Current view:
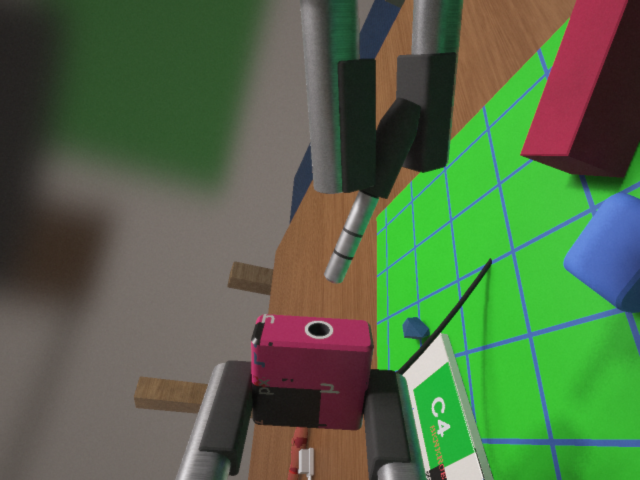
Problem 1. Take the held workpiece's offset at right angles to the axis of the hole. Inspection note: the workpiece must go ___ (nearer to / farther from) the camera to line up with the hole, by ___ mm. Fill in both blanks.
Nearer to, 6.1 mm

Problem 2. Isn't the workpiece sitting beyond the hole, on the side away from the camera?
Yes

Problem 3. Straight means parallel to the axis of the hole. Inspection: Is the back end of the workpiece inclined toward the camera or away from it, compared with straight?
The back end is inclined 7° away from the camera.

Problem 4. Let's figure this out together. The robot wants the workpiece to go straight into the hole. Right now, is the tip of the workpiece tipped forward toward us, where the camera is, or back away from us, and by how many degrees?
Forward toward us, 7 degrees.

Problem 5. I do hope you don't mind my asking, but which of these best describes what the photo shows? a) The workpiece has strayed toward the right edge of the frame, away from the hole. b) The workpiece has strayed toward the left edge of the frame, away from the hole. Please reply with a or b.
a

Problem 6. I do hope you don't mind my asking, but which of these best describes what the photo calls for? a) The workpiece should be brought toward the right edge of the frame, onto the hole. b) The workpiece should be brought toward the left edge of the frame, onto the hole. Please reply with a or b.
b

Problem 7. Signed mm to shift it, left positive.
3.0 mm

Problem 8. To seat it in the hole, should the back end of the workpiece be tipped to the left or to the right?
left

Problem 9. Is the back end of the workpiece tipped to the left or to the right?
right
